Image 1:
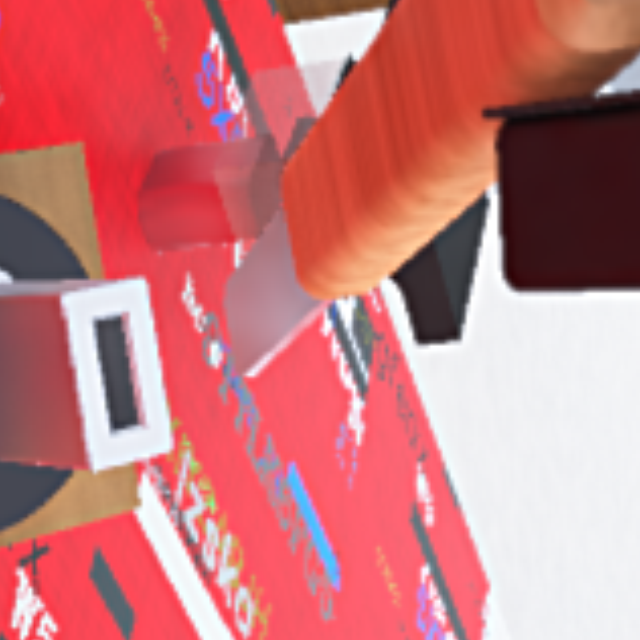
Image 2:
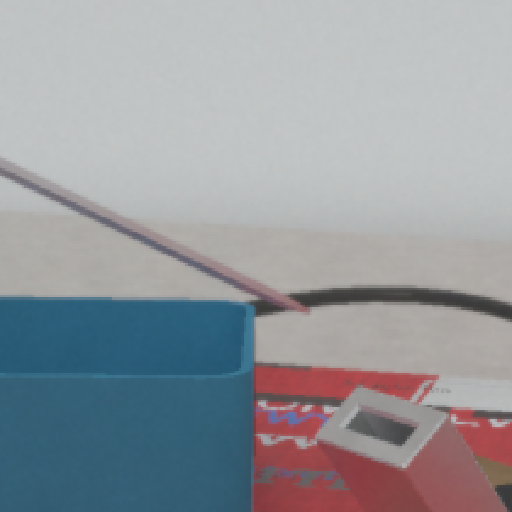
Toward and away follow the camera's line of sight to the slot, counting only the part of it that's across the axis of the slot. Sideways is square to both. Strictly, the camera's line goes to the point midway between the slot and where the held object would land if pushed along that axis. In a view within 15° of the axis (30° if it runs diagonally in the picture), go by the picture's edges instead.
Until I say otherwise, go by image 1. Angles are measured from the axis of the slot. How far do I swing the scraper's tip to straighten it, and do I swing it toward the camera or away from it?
26.4°, toward the camera
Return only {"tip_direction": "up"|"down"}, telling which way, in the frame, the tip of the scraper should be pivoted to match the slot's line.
{"tip_direction": "up"}
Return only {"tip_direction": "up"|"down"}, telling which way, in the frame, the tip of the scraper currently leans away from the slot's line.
{"tip_direction": "down"}
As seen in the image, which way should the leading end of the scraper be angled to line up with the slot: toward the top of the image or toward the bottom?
top
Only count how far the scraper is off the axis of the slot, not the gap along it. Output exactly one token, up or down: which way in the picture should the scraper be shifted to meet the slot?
down
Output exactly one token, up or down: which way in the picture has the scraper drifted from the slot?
up
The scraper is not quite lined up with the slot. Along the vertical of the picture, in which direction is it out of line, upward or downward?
Upward
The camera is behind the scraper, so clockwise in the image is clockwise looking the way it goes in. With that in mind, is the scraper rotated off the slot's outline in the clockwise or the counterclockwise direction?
It's rotated off in the clockwise direction.
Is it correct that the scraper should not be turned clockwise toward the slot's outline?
Yes
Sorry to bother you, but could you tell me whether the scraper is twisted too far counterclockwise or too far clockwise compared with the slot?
Clockwise
